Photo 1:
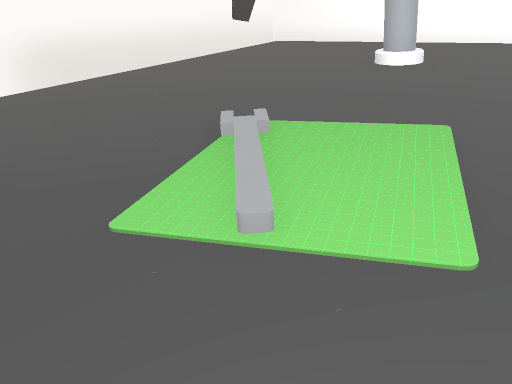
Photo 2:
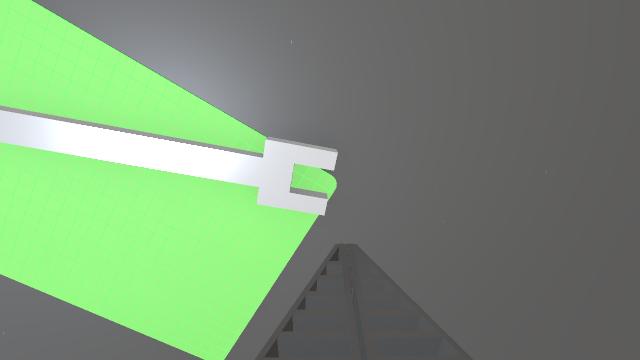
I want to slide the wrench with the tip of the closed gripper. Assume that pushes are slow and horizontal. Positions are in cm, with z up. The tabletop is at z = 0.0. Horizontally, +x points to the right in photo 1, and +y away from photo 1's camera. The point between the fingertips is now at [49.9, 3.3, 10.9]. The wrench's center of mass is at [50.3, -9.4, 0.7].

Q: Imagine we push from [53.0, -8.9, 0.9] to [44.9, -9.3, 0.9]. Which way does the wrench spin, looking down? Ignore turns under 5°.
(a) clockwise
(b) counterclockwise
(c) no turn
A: b
